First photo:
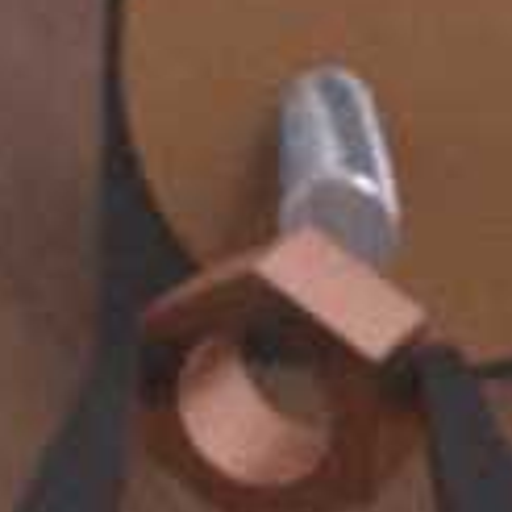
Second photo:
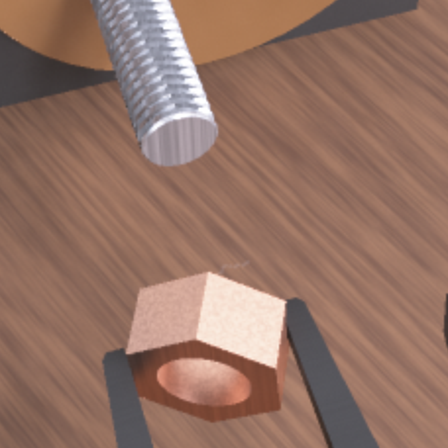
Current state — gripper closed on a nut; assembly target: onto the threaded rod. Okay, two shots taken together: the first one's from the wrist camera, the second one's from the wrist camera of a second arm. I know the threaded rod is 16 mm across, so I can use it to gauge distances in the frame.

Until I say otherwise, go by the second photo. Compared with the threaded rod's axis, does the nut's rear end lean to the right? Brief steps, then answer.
Leading end at (216, 315)
10 mm back along its center line: (207, 364)
If it were straight, that would be at (232, 362)
The difference has a component of 23.9 px to the left
At about 5.76 px/mm, that's 23.9 / 5.76 = 4.1 mm
Its rear end leans asin(4.1 / 10) = 24° that way, so its leading end points to the right
Answer: no
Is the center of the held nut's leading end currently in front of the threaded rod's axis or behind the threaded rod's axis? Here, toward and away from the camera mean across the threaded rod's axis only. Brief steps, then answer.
The second photo: leading end at (216, 315), threaded rod at (180, 141)
The first photo: leading end at (309, 358), threaded rod at (337, 232)
Let g be the gap along the axis, d the offset away from the second photo's camera, and s the offset to the right in the second photo
s ≈ -4.3 mm
In the second photo it looks 31.3 mm out along the axis: 0.8 g + 0.61 d + 0.01 s = 31.3
In the first photo it looks 12.9 mm out along the axis: 0.34 g + 0.94 d + 0.01 s = 12.9
Solving: g = 39.6 mm, d = -0.6 mm
Answer: in front
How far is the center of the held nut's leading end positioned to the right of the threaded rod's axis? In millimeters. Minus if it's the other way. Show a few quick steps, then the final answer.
Leading end at (216, 315), threaded rod at (180, 141)
Gap along the axis ≈ 40.1 mm
Pushed straight on, it lands at (157, 146)
Its miss has a component of 22.4 px to the left
Scale that way ≈ 5.18 px/mm
Offset = 22.4 / 5.18 = 4.3 mm
Answer: -4.3
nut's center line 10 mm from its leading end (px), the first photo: (268, 394)
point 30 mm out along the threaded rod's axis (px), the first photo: (346, 324)
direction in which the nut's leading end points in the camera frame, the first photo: [0.42, -0.31, 0.85]
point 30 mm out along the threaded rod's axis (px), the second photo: (223, 265)
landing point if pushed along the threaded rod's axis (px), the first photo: (303, 229)
